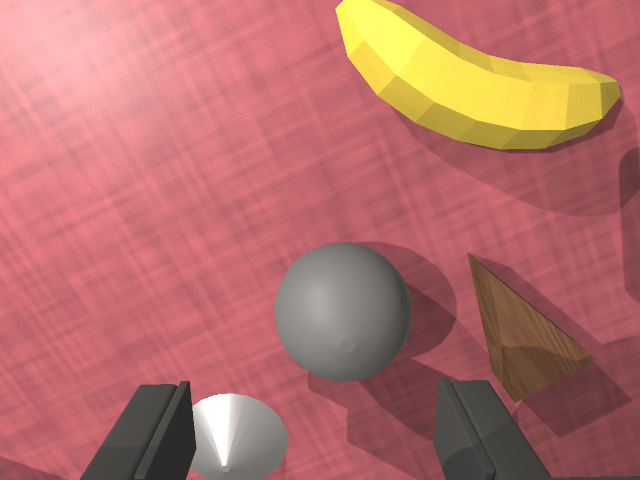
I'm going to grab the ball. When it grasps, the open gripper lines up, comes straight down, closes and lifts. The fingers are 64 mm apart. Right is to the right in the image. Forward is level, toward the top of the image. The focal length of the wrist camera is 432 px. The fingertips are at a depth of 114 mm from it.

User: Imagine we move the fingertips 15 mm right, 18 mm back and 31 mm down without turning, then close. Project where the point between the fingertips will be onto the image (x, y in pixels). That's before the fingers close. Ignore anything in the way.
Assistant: [357, 397]

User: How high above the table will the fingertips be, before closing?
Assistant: 30 mm

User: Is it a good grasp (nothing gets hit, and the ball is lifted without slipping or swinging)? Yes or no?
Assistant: No

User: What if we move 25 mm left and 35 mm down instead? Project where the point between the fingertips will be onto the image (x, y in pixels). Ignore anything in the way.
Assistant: [241, 345]

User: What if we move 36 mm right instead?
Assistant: [452, 411]

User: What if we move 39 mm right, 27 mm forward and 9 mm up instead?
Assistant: [484, 336]

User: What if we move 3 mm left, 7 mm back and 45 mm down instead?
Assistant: [305, 348]

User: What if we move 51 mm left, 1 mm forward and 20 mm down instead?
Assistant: [147, 367]
